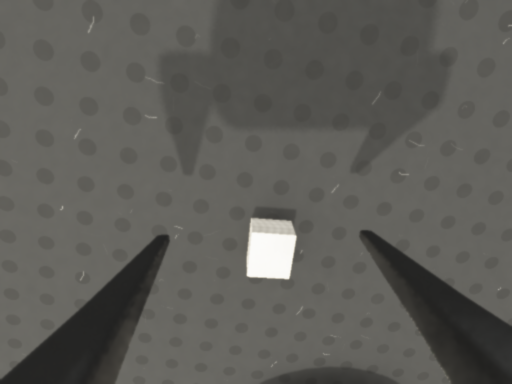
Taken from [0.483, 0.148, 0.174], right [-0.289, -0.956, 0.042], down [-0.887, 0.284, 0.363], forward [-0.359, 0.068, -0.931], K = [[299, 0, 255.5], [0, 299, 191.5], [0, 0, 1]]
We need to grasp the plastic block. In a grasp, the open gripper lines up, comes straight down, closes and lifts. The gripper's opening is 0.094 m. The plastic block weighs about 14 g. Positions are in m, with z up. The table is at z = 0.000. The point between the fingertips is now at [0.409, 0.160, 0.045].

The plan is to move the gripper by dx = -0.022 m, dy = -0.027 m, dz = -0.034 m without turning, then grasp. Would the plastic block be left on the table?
Yes.
